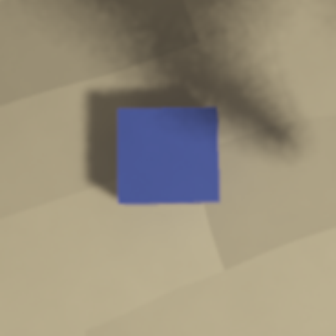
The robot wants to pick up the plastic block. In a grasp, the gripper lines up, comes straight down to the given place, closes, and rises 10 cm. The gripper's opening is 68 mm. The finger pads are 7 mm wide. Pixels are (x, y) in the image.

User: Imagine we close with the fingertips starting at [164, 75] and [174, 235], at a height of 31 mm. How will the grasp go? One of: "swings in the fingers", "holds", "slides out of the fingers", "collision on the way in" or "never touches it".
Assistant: holds
